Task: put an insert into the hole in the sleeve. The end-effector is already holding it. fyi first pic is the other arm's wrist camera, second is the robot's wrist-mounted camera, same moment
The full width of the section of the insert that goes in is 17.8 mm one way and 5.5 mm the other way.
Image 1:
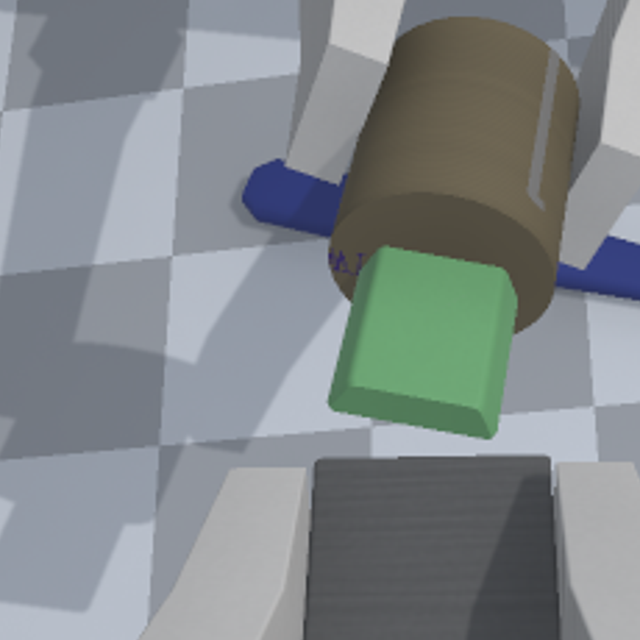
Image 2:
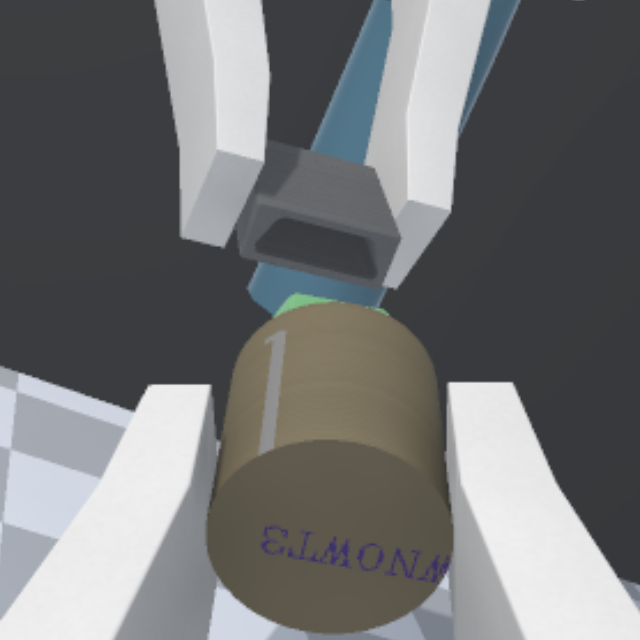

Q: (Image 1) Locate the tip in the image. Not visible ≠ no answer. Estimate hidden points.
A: (412, 411)

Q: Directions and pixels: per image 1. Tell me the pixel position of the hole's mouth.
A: (433, 481)

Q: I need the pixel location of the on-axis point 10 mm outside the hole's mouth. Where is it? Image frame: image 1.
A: (433, 395)

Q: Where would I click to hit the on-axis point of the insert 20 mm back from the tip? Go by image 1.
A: (442, 264)

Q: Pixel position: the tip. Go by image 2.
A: (336, 318)

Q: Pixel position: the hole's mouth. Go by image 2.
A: (321, 247)

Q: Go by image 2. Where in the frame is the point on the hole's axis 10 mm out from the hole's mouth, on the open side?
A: (329, 281)

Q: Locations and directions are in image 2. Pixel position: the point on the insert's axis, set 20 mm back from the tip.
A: (334, 397)

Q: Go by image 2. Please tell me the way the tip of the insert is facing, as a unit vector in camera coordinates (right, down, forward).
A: [0.04, -0.47, 0.88]

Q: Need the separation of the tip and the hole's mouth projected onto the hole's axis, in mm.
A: 11.3

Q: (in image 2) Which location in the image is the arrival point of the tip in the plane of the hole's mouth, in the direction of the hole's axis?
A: (326, 277)

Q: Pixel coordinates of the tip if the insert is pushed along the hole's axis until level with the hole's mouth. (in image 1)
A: (411, 506)

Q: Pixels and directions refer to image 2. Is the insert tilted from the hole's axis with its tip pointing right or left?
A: right

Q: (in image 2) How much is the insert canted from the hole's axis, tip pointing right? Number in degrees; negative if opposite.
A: 7.6

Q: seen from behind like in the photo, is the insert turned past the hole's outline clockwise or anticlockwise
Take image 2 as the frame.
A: anticlockwise

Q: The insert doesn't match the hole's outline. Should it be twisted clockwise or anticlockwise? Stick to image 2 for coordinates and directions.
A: clockwise

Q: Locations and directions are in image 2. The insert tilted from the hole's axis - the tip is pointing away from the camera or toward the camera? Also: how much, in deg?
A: 4.5 degrees away

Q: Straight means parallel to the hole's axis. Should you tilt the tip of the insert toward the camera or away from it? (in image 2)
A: toward

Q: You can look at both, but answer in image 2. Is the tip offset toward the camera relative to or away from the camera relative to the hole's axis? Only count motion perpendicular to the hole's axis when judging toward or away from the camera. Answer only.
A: away

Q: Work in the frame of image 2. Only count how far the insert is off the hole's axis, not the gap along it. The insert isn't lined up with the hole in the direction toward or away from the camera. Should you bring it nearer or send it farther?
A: Nearer
